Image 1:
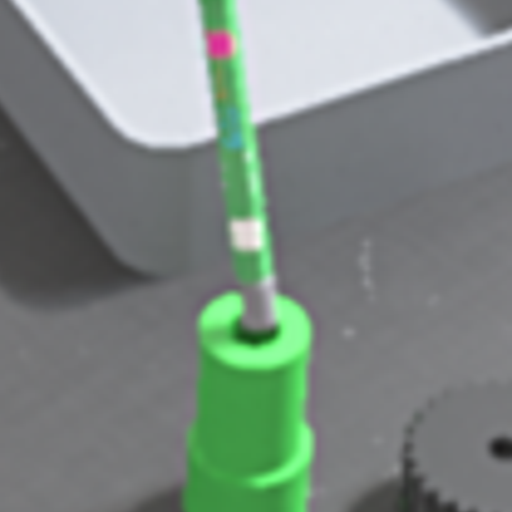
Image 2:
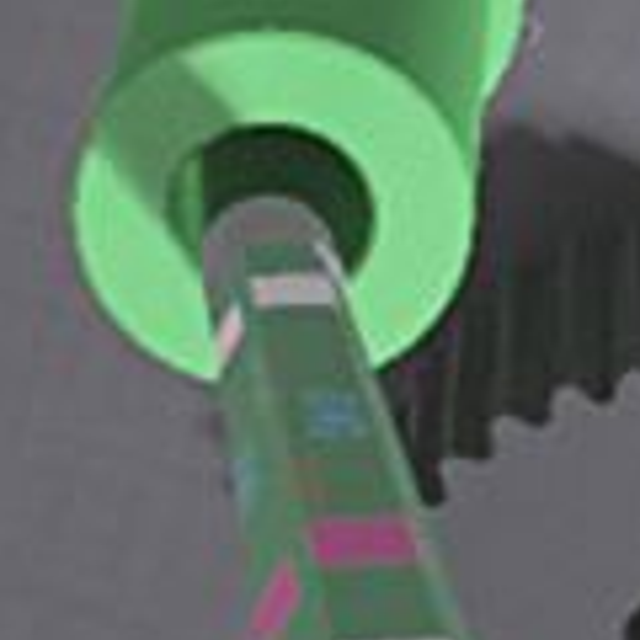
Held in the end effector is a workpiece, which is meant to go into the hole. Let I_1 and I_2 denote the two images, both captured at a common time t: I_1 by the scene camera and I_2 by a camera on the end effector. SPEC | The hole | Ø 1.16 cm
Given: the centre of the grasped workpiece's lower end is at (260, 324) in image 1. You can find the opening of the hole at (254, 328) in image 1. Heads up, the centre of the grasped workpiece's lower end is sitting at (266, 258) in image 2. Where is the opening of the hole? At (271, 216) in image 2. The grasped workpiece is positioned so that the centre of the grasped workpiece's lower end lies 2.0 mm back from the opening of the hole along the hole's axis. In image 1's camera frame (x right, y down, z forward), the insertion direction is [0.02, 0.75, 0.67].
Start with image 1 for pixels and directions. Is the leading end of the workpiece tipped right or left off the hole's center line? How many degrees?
Right, 9°
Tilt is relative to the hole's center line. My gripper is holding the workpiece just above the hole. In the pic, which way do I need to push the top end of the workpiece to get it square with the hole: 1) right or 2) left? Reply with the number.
1
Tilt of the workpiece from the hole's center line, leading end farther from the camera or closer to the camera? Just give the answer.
Closer
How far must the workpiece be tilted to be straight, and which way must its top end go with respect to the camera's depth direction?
15 degrees, top end toward the camera
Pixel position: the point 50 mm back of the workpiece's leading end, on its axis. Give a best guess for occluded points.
(231, 110)
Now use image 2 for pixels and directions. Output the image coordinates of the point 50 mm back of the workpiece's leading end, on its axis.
(330, 506)
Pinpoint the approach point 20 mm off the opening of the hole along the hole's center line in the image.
(233, 389)
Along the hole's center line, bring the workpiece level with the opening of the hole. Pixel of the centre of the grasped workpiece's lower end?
(269, 241)
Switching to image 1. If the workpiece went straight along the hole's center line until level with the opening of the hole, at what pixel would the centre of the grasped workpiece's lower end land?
(260, 331)
